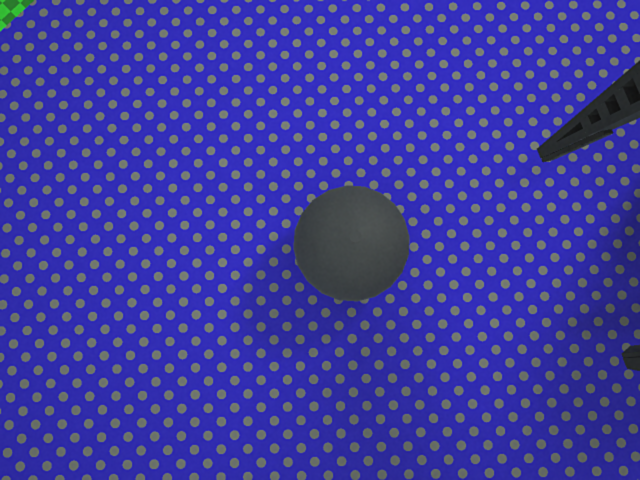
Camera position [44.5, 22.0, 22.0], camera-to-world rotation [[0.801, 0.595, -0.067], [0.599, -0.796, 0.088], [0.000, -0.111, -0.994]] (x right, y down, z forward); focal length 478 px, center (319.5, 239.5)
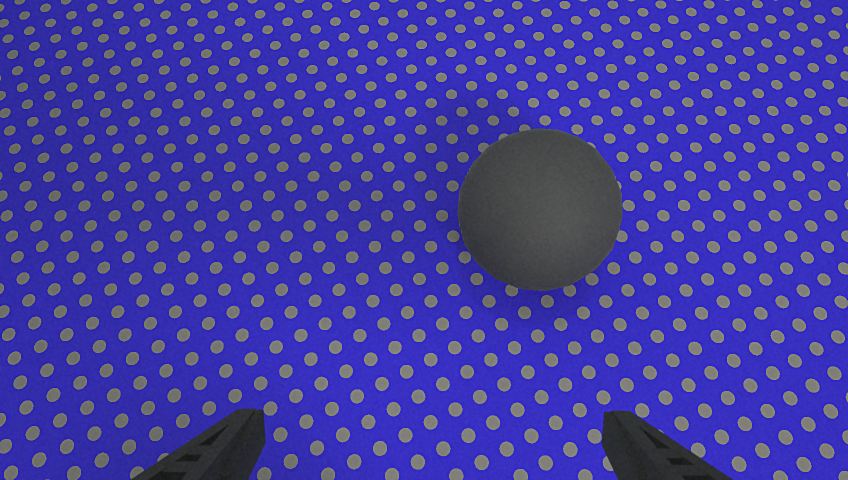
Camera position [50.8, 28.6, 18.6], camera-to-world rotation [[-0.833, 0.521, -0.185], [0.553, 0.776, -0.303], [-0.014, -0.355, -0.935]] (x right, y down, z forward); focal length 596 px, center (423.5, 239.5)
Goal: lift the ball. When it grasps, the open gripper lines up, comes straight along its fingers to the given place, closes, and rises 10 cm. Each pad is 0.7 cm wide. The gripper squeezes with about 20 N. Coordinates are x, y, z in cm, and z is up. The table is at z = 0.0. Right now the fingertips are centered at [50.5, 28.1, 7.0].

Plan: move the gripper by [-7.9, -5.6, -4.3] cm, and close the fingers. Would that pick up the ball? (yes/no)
no

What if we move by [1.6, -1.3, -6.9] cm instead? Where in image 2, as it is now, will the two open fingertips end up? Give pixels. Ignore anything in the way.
[258, 433] and [469, 434]

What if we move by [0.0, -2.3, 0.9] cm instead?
[193, 314] and [535, 316]
